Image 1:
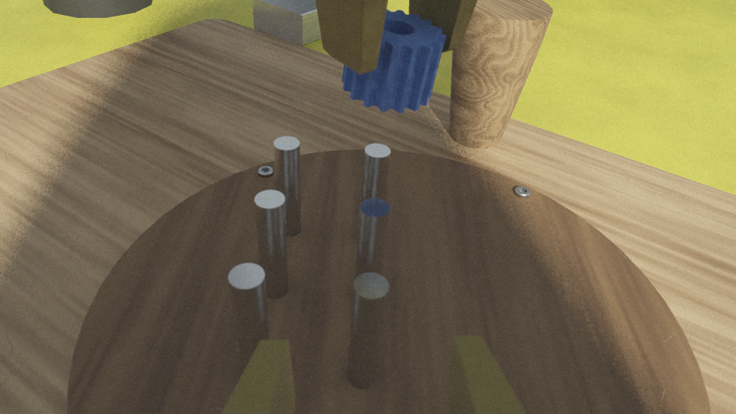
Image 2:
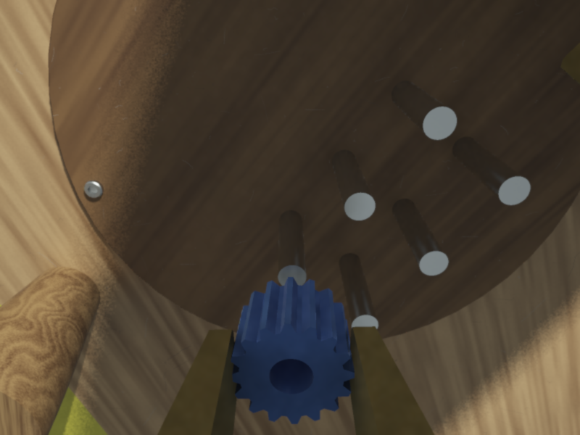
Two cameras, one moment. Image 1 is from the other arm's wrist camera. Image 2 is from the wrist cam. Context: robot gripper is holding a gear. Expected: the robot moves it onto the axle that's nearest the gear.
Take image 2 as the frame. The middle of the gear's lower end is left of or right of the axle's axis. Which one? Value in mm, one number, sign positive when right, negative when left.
0

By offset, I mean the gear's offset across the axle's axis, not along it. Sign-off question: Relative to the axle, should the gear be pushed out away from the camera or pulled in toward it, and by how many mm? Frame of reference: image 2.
Out away from the camera, 1 mm

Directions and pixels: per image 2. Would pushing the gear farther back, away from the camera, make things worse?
No

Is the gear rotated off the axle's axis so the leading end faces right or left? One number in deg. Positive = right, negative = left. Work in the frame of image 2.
2

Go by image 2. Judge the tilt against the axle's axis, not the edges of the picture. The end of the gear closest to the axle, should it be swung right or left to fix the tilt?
It should be swung left.

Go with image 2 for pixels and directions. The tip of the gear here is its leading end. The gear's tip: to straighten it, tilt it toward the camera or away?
Toward, by 5°.

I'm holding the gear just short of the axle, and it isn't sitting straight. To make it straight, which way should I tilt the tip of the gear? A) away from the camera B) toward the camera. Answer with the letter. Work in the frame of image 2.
B

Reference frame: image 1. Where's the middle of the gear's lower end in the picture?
(386, 89)

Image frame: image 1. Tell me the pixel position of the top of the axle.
(377, 150)

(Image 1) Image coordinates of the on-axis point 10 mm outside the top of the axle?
(380, 123)

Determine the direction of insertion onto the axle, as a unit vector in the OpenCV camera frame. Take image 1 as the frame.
[-0.07, 0.78, 0.63]

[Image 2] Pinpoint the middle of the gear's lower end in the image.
(293, 323)

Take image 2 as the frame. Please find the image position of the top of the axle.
(292, 277)

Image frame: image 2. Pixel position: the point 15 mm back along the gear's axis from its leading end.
(291, 363)

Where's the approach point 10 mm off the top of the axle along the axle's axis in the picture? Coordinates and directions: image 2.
(292, 297)

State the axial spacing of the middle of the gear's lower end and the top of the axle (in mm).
23 mm

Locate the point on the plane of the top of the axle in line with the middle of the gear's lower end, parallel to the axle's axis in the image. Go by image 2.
(292, 273)

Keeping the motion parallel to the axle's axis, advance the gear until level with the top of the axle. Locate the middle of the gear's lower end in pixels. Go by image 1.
(379, 152)

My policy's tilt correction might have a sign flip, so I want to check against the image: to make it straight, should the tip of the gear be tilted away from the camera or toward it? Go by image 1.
The tip should be tilted toward the camera.

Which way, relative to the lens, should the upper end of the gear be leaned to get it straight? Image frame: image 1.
Away from the lens
